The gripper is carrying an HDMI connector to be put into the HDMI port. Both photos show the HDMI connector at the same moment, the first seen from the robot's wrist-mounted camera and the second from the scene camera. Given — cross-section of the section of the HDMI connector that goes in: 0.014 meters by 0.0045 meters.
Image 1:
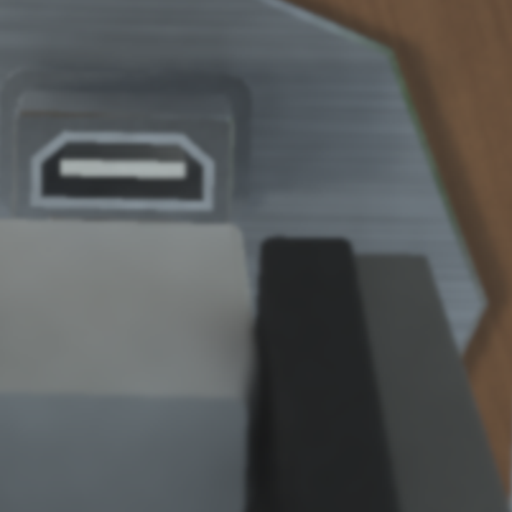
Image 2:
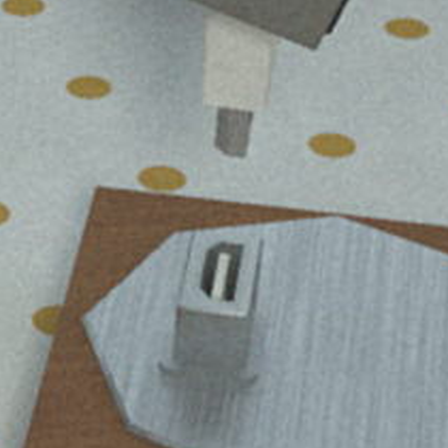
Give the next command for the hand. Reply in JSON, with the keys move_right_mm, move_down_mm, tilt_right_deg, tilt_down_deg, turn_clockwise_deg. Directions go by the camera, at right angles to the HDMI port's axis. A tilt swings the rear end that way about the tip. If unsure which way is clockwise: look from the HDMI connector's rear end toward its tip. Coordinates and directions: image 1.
{"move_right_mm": 0.1, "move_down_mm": -0.2, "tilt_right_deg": 0, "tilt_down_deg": 0, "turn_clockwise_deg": 0}
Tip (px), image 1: (114, 245)
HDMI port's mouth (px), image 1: (122, 170)
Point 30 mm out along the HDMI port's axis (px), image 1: (113, 264)
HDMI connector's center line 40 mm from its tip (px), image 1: (93, 434)
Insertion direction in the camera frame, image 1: [-0.01, -0.14, 0.99]
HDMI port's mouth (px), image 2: (220, 270)
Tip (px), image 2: (234, 130)
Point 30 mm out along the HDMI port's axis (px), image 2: (236, 95)
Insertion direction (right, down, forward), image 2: [0.02, 0.83, 0.56]
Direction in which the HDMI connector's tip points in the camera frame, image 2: [0.02, 0.83, 0.56]
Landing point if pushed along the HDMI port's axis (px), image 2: (221, 271)
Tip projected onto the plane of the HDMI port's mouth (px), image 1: (121, 172)
